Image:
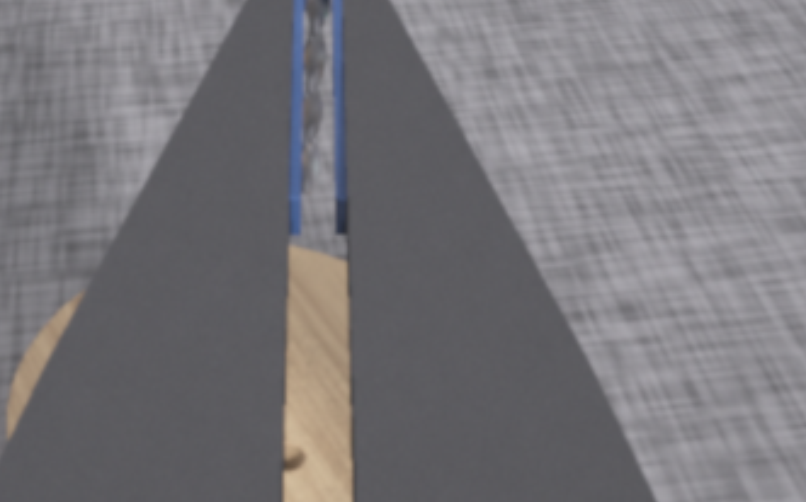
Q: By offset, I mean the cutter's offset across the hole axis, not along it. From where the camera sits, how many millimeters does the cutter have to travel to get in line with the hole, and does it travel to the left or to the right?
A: 2.6 mm, to the left
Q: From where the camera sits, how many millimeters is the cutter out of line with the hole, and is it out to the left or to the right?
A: 2.6 mm, to the right
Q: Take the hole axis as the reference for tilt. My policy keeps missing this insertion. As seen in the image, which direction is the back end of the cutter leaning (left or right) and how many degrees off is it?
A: Right, 3 degrees
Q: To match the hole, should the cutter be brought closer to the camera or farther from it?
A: Closer
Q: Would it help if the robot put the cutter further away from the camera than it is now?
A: No
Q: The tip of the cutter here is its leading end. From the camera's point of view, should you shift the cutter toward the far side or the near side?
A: The near side
